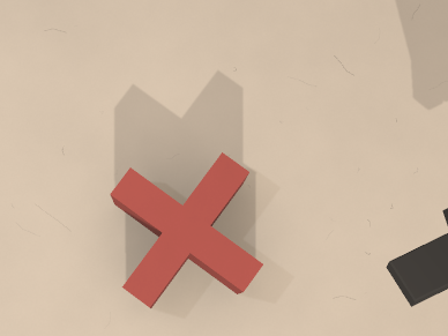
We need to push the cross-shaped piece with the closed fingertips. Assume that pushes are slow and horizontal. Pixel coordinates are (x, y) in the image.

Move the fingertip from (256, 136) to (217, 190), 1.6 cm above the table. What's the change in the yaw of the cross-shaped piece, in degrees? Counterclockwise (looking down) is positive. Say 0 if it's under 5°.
0
